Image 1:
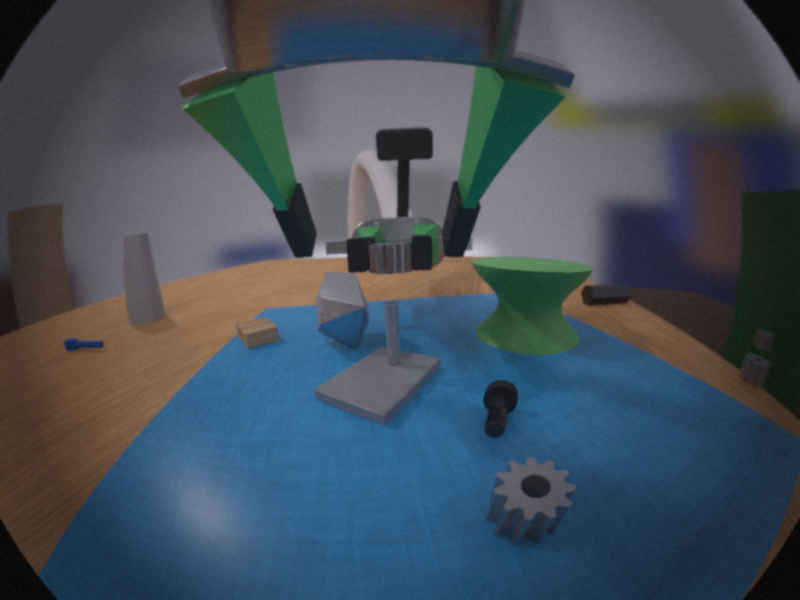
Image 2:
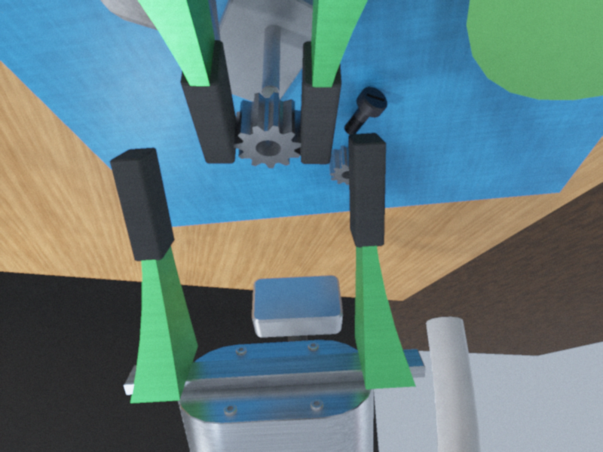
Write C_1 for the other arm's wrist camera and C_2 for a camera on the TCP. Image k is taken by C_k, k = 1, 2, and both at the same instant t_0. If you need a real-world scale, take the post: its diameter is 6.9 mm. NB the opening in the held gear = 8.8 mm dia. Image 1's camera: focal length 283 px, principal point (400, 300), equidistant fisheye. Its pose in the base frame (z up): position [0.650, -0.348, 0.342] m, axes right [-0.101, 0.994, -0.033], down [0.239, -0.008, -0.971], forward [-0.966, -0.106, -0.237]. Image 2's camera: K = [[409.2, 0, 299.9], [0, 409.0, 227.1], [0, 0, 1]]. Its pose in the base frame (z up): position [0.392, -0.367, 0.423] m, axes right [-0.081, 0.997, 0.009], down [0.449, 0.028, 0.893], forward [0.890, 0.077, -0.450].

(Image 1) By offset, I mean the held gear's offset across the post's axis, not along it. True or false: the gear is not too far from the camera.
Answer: False
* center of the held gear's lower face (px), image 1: (390, 271)
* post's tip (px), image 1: (391, 302)
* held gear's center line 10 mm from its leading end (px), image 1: (390, 252)
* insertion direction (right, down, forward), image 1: [0.03, 0.97, 0.24]
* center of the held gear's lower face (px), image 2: (269, 116)
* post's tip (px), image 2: (270, 93)
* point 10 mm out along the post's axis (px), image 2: (270, 113)
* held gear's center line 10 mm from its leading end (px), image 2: (268, 138)
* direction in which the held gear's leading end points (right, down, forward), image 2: [-0.01, -0.89, 0.45]
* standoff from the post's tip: 15.6 mm
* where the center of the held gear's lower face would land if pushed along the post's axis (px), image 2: (270, 84)
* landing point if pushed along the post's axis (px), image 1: (392, 300)
